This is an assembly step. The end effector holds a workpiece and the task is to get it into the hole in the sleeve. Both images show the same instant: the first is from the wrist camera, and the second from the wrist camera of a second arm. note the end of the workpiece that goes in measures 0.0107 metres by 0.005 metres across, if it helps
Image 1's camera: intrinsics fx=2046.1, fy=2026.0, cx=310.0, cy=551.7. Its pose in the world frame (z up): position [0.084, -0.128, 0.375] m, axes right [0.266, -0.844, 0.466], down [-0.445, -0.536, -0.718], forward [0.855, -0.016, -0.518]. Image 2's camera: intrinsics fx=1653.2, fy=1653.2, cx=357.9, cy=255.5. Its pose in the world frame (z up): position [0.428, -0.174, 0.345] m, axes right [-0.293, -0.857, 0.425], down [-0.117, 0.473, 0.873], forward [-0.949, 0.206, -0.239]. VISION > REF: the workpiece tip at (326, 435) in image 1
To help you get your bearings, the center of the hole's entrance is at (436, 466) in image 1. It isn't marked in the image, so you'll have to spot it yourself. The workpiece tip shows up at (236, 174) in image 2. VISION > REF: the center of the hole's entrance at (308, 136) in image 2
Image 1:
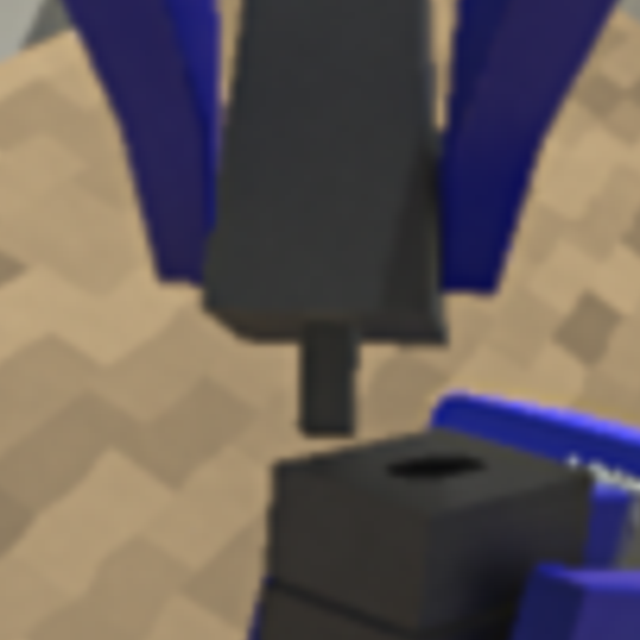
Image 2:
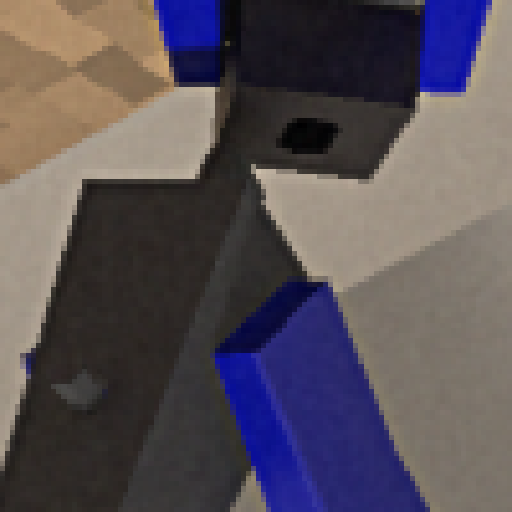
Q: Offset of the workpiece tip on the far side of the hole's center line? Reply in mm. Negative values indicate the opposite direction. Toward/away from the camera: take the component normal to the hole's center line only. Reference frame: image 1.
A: -2.0
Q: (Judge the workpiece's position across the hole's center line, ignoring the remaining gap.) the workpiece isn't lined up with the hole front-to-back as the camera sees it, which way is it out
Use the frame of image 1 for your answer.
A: forward, toward the camera
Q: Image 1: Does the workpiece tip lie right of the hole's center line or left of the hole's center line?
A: Left
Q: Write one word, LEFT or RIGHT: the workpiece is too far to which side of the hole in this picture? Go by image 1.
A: LEFT
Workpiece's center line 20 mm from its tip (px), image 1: (334, 223)
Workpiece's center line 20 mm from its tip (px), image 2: (181, 318)
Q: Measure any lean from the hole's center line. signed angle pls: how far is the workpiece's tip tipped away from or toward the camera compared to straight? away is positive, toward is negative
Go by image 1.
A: -19°
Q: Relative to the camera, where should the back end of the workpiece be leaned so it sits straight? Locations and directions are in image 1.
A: Toward the camera
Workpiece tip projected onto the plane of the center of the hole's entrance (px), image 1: (324, 462)
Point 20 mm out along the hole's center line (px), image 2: (295, 309)
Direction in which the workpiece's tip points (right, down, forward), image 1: [-0.04, 1.00, -0.02]
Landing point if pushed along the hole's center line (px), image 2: (238, 153)
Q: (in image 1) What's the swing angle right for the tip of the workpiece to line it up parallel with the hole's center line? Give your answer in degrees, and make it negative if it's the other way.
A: -3
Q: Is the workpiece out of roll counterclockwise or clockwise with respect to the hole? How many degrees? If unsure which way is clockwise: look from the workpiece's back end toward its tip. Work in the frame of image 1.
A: 34° counterclockwise
